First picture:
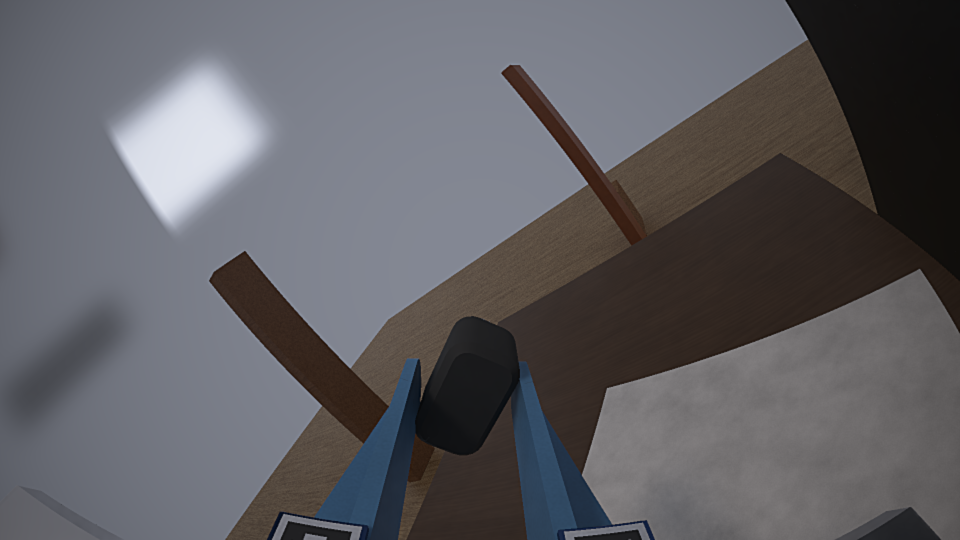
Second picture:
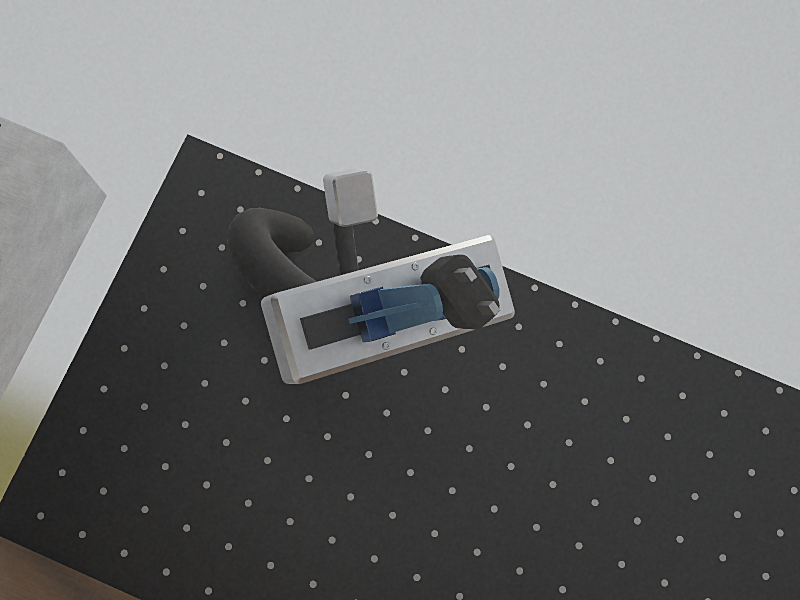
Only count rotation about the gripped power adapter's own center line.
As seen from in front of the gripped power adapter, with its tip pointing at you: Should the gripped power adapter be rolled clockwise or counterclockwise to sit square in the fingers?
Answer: clockwise
